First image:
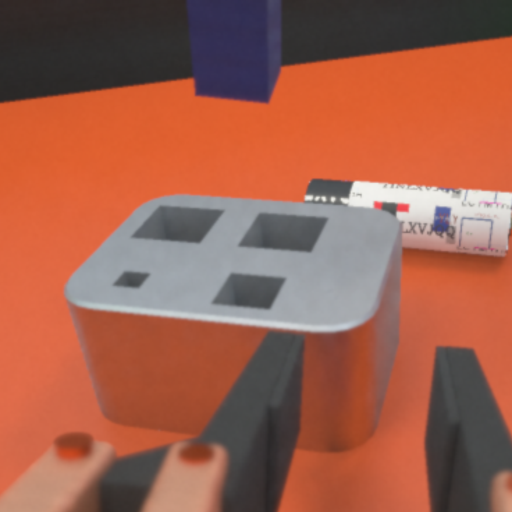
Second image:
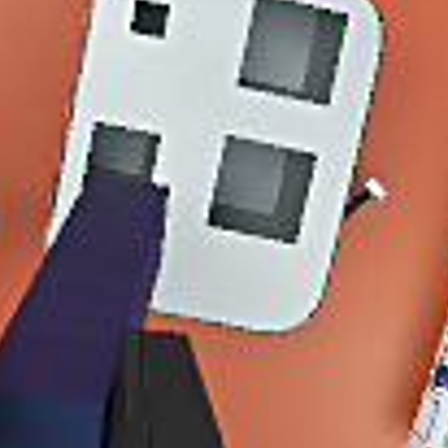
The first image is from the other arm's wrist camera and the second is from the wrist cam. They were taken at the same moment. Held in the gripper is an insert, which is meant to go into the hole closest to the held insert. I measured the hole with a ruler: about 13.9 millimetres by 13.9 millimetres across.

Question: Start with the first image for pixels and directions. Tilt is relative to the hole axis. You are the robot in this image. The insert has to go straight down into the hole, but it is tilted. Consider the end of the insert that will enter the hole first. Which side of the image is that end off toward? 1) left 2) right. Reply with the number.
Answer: 1

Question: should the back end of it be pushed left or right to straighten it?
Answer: left

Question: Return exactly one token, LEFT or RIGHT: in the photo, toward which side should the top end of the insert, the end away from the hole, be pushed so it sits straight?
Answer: LEFT

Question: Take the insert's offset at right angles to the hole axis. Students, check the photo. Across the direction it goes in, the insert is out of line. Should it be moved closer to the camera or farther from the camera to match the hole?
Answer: Farther

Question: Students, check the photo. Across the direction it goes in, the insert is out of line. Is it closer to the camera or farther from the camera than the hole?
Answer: Closer

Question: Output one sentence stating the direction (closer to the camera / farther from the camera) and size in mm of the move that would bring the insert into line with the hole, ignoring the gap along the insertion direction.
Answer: Move it 1.3 mm farther from the camera.

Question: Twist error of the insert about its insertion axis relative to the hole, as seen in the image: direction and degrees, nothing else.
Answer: counterclockwise 6°

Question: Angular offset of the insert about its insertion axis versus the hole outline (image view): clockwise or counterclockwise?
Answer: counterclockwise

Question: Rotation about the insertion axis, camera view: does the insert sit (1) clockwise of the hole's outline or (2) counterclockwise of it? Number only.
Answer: 2

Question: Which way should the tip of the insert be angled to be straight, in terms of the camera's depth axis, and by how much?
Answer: Toward the camera, 9°

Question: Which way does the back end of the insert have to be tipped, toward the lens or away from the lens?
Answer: Away from the lens

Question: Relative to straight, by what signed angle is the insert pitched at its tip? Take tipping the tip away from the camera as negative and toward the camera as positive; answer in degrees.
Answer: -9°

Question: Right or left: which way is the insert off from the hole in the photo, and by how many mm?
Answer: Right, 2.8 mm

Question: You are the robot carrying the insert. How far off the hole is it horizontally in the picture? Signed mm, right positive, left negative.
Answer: +2.8 mm
